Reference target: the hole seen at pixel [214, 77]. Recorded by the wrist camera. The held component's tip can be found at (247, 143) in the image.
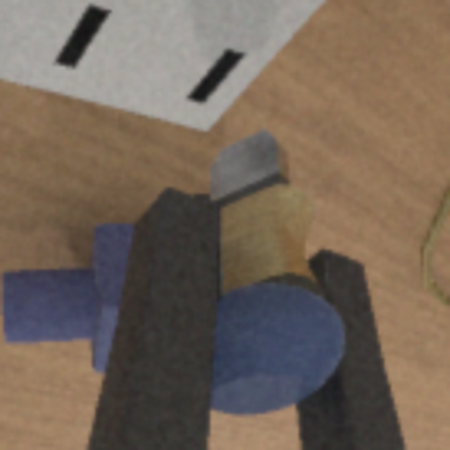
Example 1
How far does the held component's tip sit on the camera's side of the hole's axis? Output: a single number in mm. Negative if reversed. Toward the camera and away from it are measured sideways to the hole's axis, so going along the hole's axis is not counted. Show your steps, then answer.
Leading end at (247, 143), hole at (214, 77)
Gap along the axis ≈ 8.9 mm
Pushed straight in, it lands at (239, 110)
Its miss has a component of 37.4 px farther from the camera
Scale that way ≈ 3.14 px/mm
Offset = 37.4 / 3.14 = 11.9 mm
Answer: -11.9
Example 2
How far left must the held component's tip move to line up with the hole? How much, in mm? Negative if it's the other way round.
3.5
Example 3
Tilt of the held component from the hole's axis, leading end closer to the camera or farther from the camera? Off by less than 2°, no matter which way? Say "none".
farther
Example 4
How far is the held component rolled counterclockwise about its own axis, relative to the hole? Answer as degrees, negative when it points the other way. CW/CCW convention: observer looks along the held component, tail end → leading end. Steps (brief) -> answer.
Across its leading end, its midline runs from (225, 153) to (269, 132)
Matched to the hole, that would run from (232, 158) to (261, 127)
So it's rolled about 24° clockwise
Answer: -24
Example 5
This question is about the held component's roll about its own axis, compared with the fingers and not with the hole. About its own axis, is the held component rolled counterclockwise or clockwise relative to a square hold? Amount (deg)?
24° clockwise
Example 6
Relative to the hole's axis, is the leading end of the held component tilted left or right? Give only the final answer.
right
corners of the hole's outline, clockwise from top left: (227, 47), (246, 54), (203, 104), (184, 99)
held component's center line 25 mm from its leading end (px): (251, 239)
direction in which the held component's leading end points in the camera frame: [0.00, -0.81, 0.59]
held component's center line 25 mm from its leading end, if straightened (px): (270, 248)
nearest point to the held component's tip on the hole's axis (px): (222, 110)
